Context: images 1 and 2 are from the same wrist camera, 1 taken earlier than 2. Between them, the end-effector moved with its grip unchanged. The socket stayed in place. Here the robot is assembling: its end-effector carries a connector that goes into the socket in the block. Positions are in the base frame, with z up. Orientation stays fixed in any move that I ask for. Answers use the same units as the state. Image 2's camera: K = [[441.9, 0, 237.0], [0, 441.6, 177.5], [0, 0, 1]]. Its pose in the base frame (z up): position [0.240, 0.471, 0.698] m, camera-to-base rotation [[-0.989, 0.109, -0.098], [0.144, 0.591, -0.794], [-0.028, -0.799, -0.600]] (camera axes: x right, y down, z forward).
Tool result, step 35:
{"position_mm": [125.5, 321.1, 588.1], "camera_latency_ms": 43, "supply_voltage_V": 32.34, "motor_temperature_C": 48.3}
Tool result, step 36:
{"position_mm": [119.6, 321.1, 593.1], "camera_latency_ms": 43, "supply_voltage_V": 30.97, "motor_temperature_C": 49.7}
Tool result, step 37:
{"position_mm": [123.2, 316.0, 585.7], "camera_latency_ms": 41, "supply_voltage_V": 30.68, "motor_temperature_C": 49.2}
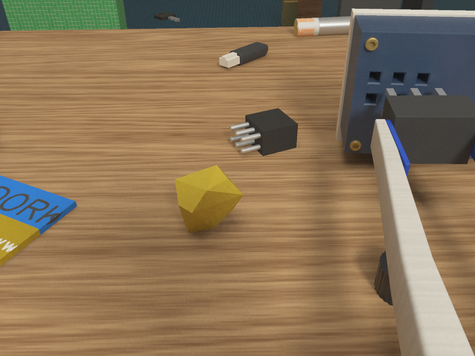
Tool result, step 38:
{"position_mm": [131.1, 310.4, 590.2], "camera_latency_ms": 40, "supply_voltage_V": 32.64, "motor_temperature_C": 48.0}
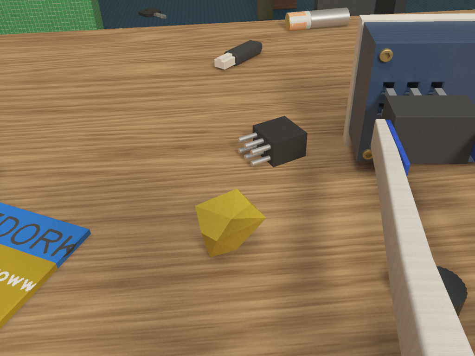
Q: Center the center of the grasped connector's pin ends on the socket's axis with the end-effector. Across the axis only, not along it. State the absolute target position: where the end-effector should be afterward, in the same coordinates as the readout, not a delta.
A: [131.1, 310.4, 591.1]

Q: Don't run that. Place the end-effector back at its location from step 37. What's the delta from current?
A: [-7.9, 5.6, -4.5]

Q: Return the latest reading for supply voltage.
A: 32.64 V
